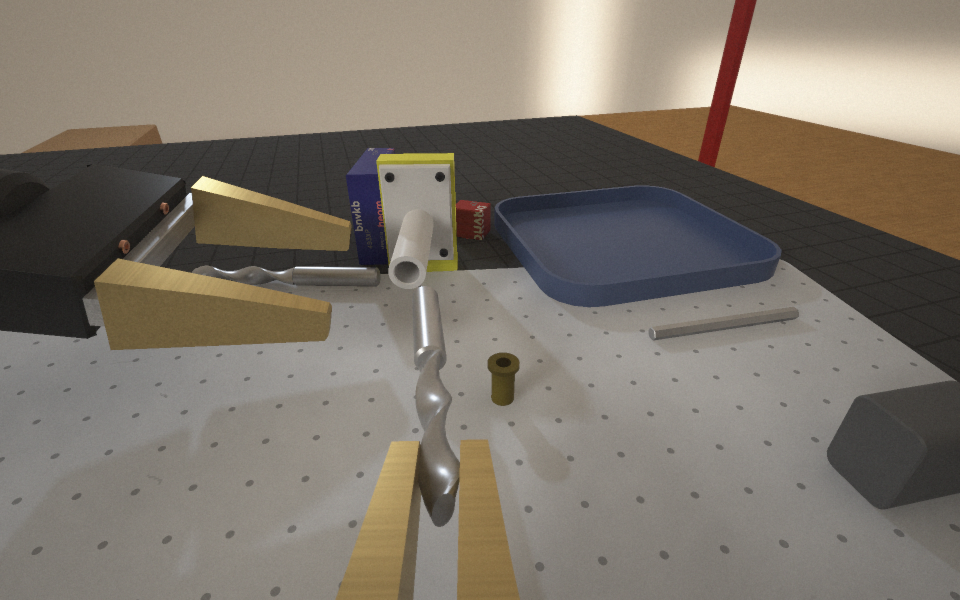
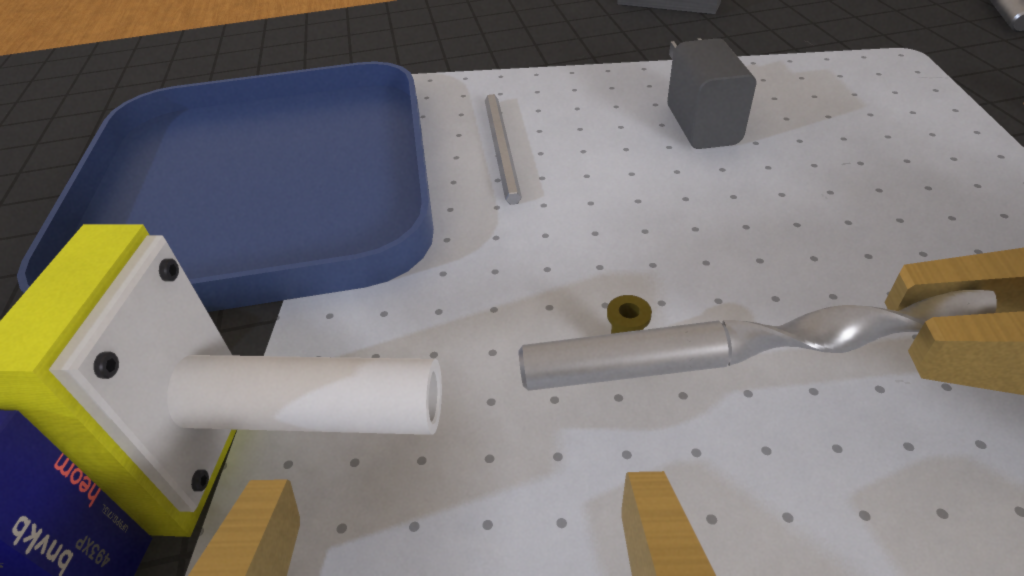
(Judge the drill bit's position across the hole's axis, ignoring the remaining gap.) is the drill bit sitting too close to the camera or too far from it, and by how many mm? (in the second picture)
too far from the camera, 6.8 mm
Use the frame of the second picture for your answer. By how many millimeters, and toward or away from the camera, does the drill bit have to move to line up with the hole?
6.8 mm toward the camera.
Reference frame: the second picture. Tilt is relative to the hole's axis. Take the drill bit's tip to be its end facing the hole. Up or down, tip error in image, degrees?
Down 7.9°
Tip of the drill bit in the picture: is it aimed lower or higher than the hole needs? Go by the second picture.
lower
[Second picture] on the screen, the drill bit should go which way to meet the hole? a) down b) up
a
